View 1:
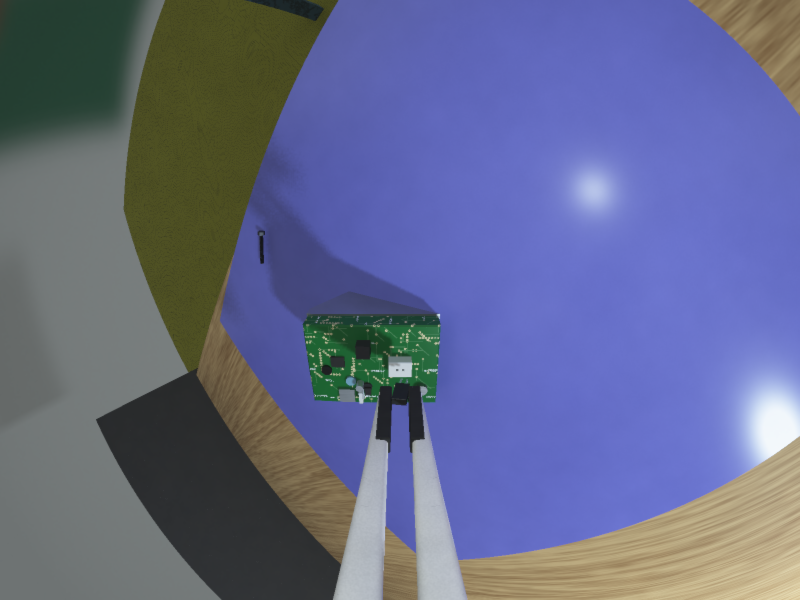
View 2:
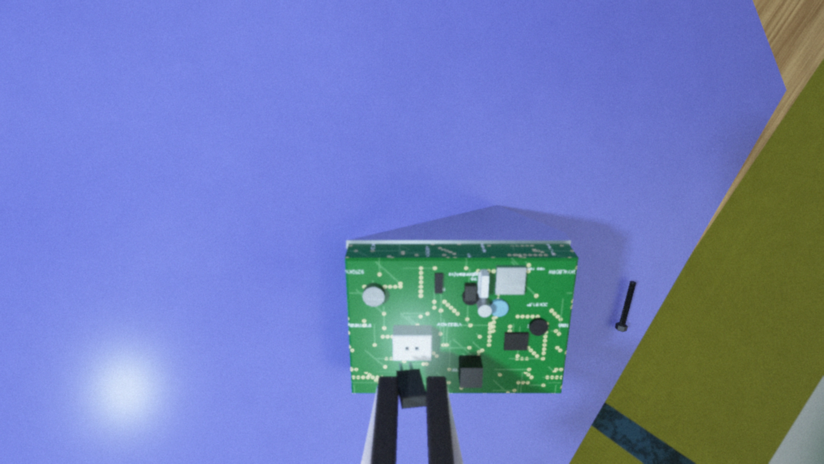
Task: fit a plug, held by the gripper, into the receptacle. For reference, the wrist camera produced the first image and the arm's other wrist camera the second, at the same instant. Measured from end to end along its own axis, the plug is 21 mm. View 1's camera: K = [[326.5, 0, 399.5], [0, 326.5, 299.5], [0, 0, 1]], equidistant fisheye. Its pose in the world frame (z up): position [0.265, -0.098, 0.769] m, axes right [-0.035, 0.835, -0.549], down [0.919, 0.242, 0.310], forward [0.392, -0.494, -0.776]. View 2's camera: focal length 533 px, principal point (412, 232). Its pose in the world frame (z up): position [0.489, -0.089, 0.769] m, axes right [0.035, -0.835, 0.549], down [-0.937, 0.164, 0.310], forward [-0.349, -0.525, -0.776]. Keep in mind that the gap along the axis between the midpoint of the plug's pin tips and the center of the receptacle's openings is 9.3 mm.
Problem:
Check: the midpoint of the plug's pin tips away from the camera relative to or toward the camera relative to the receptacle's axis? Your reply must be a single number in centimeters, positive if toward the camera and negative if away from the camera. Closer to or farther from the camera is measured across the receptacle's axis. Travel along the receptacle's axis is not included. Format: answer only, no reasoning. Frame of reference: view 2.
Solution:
0.01
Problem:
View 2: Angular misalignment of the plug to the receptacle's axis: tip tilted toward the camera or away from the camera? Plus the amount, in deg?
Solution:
Away, 1 deg
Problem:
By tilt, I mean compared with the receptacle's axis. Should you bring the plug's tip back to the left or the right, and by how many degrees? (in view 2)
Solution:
The right, 9°
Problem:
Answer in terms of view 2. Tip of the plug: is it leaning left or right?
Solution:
Left.
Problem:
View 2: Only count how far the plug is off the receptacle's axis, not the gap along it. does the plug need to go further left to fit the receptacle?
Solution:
no
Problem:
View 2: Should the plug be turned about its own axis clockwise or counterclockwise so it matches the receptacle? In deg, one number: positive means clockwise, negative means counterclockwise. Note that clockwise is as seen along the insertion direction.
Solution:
0
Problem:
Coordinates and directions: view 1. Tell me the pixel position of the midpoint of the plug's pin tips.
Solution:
(404, 379)
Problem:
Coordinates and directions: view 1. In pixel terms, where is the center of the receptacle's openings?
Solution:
(400, 370)
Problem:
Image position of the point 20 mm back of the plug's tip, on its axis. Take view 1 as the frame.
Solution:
(399, 401)
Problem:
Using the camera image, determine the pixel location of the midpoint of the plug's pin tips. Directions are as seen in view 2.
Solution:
(405, 363)
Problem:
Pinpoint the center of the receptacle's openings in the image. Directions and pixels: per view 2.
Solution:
(412, 348)
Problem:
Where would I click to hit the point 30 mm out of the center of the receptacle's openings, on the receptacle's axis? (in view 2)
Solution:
(412, 403)
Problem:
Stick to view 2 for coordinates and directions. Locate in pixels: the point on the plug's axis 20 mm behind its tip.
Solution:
(413, 400)
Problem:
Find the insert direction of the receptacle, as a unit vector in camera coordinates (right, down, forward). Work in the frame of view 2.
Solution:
[0.00, -0.37, 0.93]
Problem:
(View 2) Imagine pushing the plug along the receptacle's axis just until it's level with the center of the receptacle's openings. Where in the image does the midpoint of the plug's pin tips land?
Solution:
(405, 348)
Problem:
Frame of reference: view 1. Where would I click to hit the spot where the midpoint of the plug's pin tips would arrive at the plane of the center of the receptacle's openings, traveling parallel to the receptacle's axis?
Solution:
(404, 370)
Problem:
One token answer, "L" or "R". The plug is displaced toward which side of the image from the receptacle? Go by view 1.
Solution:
R
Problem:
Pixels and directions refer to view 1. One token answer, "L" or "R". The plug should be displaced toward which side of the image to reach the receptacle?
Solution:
L
